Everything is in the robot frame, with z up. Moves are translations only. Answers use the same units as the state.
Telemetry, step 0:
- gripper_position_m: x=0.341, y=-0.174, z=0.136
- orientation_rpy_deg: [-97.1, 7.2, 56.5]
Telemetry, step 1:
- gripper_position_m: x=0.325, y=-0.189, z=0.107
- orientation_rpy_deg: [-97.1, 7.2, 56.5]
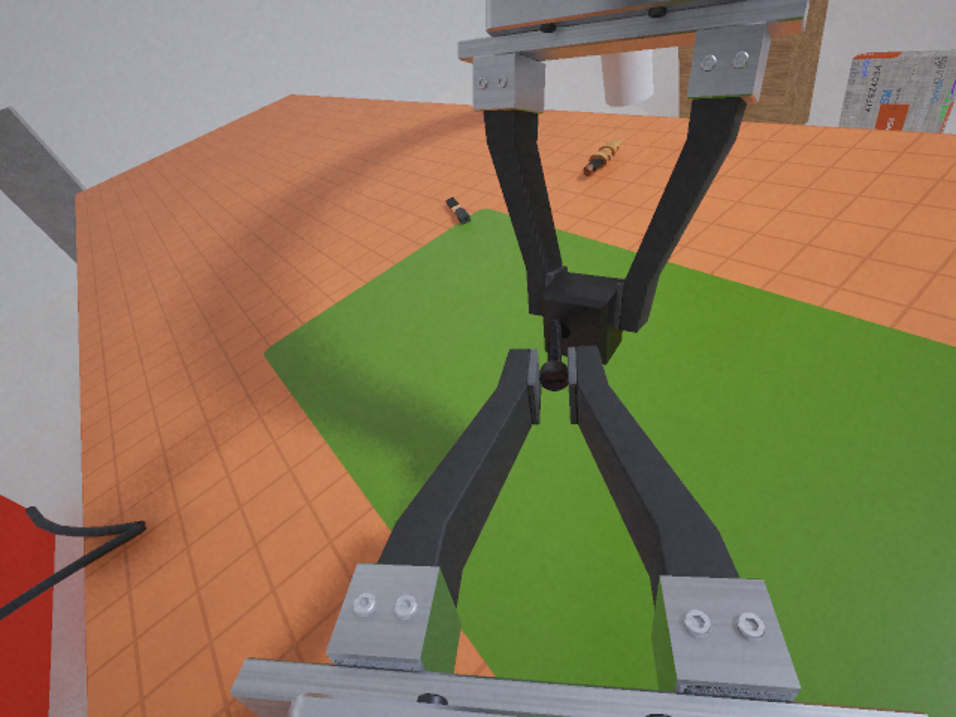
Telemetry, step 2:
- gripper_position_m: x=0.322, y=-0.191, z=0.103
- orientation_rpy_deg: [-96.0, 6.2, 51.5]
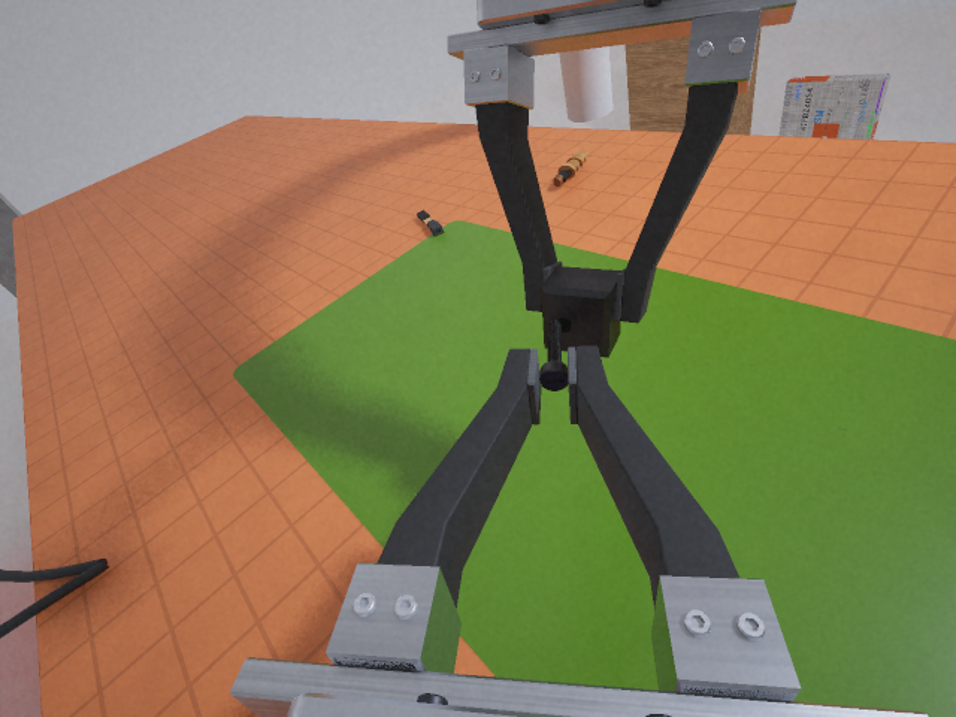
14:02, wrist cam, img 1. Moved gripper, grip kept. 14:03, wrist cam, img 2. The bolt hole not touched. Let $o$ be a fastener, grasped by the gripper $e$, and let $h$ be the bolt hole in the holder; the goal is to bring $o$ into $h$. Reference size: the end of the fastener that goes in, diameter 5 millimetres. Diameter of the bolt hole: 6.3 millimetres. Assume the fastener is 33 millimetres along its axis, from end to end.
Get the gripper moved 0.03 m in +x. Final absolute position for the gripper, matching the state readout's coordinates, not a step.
x=0.352, y=-0.191, z=0.103
